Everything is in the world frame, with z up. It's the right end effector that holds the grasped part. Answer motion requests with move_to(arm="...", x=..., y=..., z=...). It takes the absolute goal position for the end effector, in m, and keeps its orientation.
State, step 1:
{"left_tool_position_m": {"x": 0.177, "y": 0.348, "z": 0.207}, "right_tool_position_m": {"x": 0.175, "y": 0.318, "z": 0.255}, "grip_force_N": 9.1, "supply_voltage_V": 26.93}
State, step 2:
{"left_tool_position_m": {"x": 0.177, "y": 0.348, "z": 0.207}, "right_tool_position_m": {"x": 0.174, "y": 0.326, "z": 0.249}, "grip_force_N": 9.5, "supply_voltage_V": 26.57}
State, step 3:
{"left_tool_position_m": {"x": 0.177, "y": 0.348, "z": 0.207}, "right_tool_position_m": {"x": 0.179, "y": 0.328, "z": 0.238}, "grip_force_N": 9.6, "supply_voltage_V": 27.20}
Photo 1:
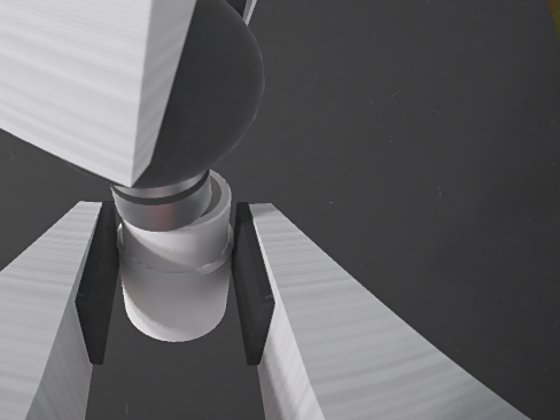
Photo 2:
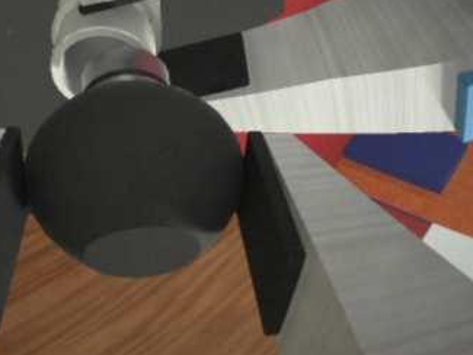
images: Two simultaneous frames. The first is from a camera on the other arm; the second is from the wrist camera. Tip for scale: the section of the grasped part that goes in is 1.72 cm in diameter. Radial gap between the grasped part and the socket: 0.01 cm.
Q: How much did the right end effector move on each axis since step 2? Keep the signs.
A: {"x": 0.005, "y": 0.002, "z": -0.011}
